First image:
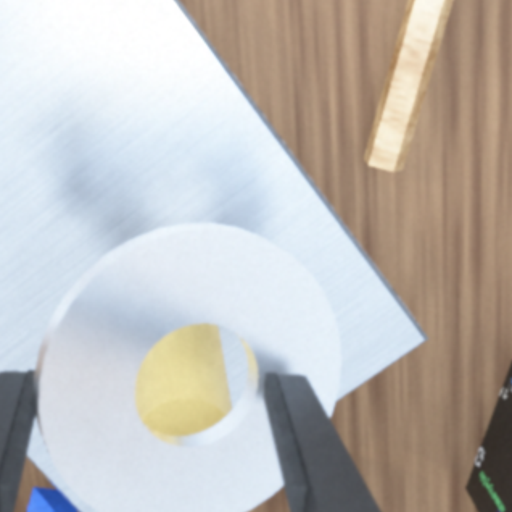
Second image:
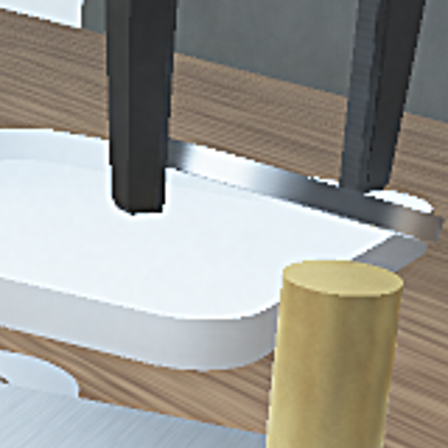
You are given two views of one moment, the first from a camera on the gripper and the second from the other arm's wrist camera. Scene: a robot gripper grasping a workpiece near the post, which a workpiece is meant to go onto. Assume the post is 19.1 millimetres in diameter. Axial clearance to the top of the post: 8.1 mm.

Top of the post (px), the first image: [185, 445]
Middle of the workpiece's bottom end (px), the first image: [188, 376]
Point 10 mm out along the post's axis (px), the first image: [187, 474]
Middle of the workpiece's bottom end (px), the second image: [281, 200]
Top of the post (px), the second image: [342, 277]
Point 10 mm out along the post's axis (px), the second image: [349, 215]
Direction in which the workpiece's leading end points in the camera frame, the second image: [-0.28, 0.95, 0.15]
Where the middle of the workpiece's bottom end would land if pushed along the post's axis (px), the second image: [277, 247]
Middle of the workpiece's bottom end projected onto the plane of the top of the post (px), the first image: [186, 357]
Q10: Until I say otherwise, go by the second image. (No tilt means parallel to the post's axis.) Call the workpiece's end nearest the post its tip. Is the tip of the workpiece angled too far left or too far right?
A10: Too far left
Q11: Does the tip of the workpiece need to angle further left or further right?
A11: Further right
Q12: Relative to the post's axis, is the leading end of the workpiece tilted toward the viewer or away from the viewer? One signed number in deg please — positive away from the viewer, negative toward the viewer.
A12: -13.9
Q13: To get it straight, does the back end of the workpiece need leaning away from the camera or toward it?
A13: Toward the camera
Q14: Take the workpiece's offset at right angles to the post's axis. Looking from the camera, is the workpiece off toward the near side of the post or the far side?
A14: Far side
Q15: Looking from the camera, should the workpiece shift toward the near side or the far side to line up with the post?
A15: Near side
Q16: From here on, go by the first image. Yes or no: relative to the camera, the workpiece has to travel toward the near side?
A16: No
